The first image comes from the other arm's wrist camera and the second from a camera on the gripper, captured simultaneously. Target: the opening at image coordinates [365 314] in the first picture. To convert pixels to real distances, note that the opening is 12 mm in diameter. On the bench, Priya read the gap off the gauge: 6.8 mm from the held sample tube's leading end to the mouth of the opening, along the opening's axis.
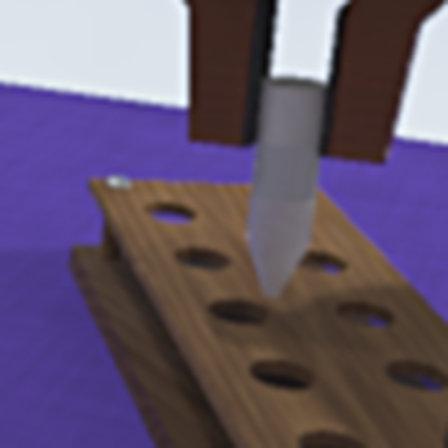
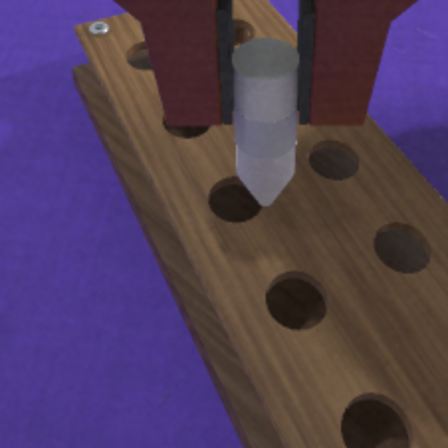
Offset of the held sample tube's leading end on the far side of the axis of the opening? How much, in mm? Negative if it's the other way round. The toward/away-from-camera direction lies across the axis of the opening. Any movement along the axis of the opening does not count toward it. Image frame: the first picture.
-16.1

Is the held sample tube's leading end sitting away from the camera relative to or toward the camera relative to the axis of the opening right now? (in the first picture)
Toward

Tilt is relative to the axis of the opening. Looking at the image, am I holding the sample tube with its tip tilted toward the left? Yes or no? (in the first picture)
No

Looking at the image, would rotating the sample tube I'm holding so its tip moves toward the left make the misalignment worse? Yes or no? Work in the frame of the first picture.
No

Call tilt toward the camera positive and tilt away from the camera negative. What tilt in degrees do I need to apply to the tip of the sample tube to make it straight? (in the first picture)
-3°

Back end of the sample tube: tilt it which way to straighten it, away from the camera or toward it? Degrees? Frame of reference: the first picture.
Toward the camera, 3°
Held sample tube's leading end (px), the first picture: (271, 294)
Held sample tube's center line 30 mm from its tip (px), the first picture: (291, 125)
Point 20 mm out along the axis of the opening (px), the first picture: (389, 213)
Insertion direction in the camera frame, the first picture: [-0.11, 0.82, 0.56]
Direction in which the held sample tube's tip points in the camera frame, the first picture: [-0.05, 0.86, 0.51]
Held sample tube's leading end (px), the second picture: (265, 200)
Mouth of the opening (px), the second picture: (333, 159)
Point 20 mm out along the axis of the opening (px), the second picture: (348, 98)
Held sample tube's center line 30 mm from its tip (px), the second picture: (265, 90)
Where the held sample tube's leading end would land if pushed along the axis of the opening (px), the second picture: (262, 220)
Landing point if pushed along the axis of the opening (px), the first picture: (265, 328)
